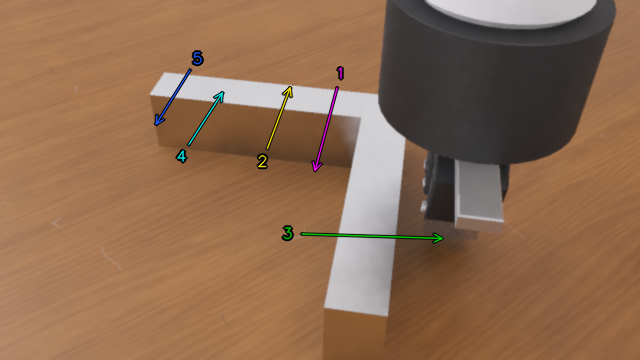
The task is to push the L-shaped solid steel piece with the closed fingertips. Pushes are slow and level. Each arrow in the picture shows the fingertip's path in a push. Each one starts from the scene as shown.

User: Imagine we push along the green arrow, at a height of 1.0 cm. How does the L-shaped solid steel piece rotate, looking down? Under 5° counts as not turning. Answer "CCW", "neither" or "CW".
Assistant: CCW

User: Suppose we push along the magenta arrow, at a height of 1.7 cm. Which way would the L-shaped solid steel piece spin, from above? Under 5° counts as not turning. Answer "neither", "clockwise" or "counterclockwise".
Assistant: neither
